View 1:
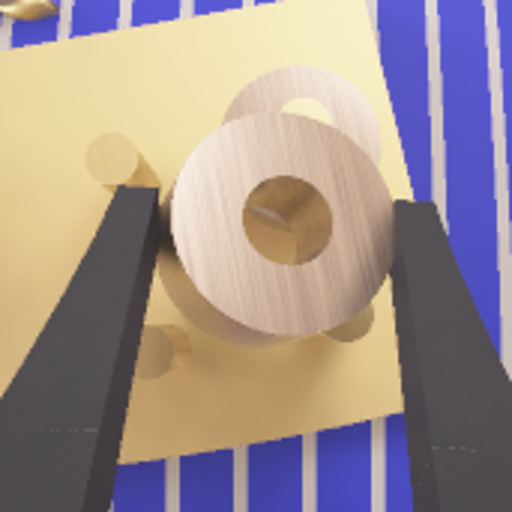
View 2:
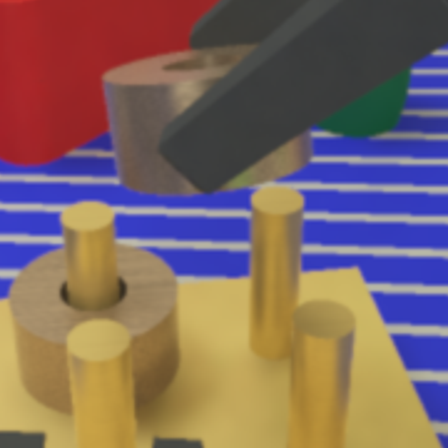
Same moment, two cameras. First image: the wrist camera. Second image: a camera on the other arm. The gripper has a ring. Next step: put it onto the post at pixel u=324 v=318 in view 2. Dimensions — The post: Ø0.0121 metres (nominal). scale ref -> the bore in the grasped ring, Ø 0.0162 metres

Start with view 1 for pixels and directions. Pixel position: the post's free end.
(145, 352)
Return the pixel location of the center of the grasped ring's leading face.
(256, 246)
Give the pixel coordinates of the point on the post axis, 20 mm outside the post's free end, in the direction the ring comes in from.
(130, 355)
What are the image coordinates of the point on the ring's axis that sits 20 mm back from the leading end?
(285, 222)
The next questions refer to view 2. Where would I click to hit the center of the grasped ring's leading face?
(215, 166)
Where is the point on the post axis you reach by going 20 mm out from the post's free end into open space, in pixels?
(329, 232)
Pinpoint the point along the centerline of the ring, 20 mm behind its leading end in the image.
(202, 70)
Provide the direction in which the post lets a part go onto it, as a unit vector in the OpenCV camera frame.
[0.04, 0.86, 0.51]
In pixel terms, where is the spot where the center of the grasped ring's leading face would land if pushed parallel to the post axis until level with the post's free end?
(215, 244)
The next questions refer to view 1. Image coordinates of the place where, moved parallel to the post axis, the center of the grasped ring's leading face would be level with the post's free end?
(258, 254)
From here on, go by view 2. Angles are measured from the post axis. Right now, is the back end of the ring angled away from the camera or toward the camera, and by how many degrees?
Away from the camera, 15 degrees
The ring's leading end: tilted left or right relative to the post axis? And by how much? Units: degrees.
Right, 8°
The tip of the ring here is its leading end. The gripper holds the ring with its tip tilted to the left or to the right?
The tip is tilted to the right.
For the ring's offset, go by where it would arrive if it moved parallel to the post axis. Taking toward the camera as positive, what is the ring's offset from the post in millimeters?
-23.7 mm
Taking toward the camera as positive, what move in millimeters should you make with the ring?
23.7 mm
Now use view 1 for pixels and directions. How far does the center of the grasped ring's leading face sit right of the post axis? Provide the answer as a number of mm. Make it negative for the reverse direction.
23.7
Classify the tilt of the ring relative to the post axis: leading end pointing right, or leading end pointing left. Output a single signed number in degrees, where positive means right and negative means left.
-15
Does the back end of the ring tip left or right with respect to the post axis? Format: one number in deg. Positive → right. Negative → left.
15
